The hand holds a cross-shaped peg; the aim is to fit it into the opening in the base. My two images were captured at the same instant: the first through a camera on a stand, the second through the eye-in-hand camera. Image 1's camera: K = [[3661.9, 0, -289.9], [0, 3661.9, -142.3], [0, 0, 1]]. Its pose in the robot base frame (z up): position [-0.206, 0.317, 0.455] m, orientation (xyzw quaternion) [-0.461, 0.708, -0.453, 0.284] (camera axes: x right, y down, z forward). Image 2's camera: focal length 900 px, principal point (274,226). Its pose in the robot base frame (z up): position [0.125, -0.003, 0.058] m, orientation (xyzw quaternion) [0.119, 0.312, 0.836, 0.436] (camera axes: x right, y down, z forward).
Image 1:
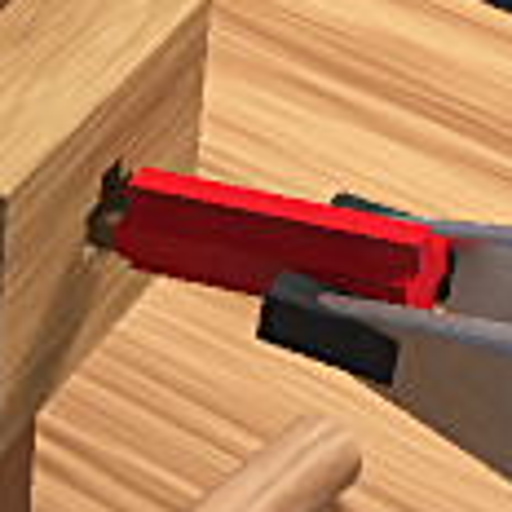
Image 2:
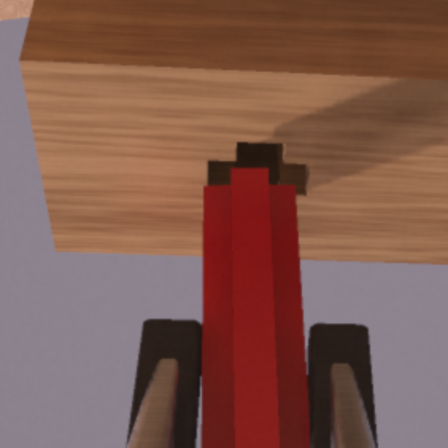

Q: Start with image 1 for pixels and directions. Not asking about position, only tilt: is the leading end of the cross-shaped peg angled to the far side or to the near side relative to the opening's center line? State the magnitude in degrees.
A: Far side, 5 degrees
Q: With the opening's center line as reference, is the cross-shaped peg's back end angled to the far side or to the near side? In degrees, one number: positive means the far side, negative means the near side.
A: -5
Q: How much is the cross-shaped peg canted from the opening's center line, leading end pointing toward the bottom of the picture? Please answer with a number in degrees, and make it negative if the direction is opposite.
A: 4
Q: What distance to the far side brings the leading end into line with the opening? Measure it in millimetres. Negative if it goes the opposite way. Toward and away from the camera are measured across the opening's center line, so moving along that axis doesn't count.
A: -1.4
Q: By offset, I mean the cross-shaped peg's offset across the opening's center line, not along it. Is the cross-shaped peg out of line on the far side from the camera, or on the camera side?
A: On the far side from the camera, 1.4 mm.
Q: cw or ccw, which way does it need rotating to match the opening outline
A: cw
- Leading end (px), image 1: (136,217)
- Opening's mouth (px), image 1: (108,213)
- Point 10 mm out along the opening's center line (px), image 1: (169,231)
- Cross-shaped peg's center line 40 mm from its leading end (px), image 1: (385,271)
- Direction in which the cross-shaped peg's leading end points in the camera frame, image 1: [-0.85, -0.15, 0.51]
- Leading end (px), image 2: (249,195)
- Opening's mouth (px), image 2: (258,178)
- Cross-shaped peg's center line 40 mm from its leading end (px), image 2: (255,431)
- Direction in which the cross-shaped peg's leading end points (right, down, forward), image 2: [-0.04, -0.84, 0.55]
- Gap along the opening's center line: 4.0 mm
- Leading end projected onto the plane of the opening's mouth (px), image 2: (249,177)
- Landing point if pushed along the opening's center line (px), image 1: (112,210)
